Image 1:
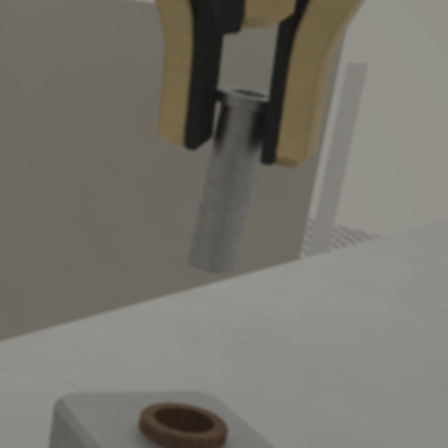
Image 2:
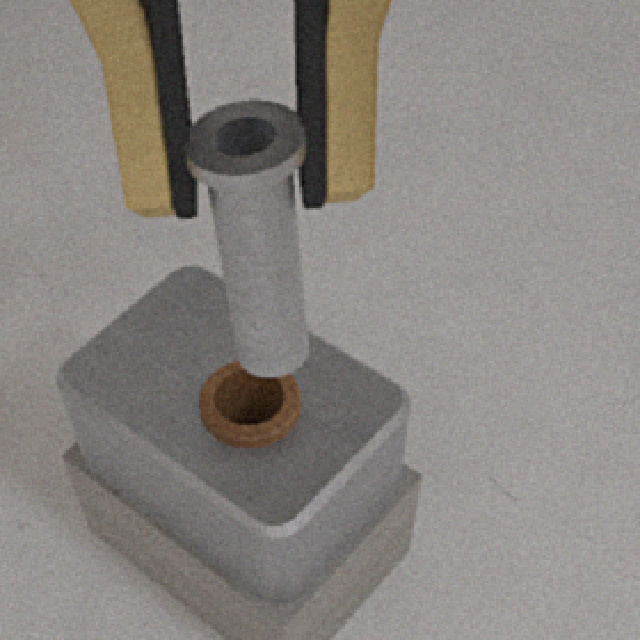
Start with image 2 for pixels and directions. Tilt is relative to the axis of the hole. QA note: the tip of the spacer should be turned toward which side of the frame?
Left
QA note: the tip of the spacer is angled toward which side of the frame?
Right
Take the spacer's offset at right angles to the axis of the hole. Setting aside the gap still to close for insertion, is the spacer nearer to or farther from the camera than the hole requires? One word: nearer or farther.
nearer
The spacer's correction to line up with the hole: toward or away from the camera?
Away
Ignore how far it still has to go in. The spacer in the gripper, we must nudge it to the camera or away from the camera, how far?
Away from the camera, 13 mm.
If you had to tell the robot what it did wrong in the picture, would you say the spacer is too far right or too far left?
I'd say it's too far right.
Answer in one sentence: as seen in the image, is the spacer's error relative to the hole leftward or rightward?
Its error is rightward.
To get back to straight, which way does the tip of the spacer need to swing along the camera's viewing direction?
Away from the camera
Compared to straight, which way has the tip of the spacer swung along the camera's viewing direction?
Toward the camera
